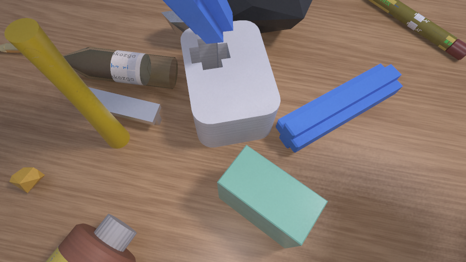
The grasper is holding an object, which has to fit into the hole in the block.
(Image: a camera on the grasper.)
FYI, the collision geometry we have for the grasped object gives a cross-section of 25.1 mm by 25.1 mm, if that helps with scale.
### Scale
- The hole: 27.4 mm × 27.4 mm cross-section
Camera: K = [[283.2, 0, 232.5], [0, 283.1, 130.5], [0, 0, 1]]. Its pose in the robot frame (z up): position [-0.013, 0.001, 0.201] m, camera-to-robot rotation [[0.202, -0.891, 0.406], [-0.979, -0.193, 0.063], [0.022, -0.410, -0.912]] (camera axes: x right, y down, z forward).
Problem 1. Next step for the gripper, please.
Tilt the object's back end 12.5 deg right and 25.6 deg away from the camera, pivoting on its tip. Turn it 10.6 deg counterclockwise, as seen from its back end. Shift the object 4.4 mm left and 7.3 mm toward the camera. Then push it straight in.
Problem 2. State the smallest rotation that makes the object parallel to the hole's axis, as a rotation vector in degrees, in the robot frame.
[5, 28, 0]
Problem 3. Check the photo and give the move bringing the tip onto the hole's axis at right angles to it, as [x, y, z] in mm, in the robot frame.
[-8.3, 2.1, 0.0]
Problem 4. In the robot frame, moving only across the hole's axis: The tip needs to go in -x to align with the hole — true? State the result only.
Yes
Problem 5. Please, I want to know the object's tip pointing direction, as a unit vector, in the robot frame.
[0.47, -0.09, -0.88]
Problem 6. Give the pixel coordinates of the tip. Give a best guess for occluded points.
(214, 24)
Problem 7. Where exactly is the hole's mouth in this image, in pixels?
(209, 52)
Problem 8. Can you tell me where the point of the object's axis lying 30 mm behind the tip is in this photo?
(201, 6)
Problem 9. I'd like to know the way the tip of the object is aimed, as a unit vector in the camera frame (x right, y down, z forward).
[0.16, -0.04, 0.99]
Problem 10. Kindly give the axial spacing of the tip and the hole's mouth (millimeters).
19.2 mm
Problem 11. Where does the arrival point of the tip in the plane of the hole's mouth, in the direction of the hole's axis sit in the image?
(215, 44)
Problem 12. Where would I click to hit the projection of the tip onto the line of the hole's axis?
(208, 33)
